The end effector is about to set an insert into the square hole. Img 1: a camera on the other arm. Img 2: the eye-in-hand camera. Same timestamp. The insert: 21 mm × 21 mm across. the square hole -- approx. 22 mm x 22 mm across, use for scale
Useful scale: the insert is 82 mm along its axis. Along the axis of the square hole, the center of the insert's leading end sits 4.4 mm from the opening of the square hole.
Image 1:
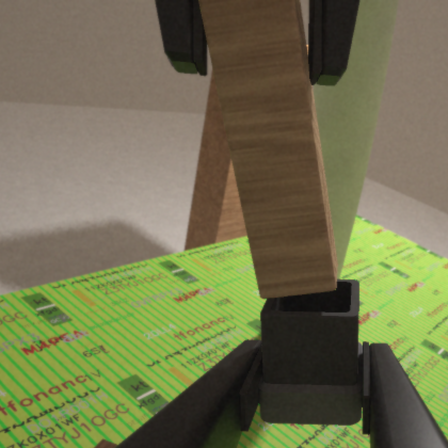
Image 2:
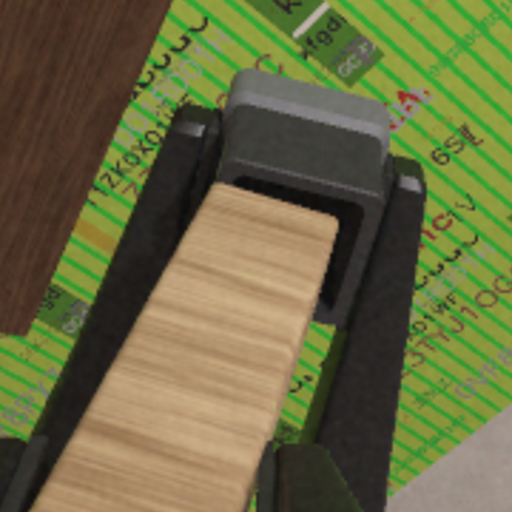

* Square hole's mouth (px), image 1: [313, 295]
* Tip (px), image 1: [301, 280]
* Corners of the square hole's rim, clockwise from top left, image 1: [282, 280], [351, 281], [350, 312], [269, 310]
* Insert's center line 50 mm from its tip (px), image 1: [270, 101]
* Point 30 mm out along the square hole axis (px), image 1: [312, 194]
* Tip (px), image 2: [262, 254]
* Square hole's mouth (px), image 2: [284, 246]
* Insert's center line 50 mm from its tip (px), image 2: [180, 442]
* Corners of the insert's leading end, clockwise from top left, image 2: [212, 179], [340, 217], [310, 325], [188, 288]
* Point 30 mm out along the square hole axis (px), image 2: [273, 352]
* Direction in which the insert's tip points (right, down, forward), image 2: [0.20, -0.46, 0.86]
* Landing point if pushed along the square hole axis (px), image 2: [264, 240]
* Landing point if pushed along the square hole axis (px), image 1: [301, 294]

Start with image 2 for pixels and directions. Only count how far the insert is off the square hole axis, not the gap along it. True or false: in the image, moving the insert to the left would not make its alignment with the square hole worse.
False

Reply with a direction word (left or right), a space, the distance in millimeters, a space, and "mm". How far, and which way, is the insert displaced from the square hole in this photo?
left 3.5 mm

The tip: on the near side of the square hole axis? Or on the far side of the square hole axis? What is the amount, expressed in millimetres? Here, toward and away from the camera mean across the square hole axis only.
Near side, 0.7 mm

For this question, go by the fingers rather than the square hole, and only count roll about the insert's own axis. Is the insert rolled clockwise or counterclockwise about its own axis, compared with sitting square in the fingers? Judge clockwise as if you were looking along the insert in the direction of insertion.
Clockwise

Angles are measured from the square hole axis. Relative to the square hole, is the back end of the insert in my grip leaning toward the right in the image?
No

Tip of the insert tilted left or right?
Right

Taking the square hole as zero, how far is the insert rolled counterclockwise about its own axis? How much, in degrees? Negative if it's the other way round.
1

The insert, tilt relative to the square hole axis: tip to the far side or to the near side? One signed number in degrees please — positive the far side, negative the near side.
1
